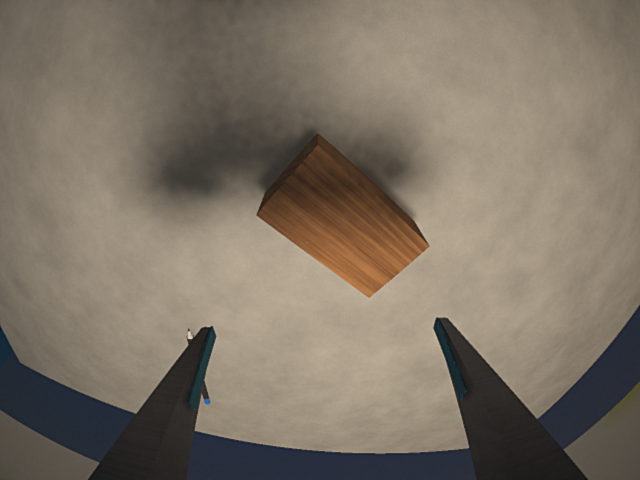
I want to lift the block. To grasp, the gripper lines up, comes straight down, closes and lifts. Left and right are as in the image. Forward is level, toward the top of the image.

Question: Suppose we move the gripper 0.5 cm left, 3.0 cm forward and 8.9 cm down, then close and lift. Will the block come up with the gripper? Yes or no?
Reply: No

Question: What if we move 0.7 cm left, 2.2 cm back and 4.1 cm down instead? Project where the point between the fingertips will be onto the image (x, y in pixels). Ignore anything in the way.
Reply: [309, 306]

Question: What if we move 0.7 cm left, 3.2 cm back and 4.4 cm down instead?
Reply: [310, 314]

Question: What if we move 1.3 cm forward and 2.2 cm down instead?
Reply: [323, 275]

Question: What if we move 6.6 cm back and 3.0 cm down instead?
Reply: [322, 369]

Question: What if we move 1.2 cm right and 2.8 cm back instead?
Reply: [349, 370]

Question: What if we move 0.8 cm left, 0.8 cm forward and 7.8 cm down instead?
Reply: [307, 227]

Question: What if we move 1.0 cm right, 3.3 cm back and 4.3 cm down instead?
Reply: [339, 317]

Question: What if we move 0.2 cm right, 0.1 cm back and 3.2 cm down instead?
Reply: [326, 285]
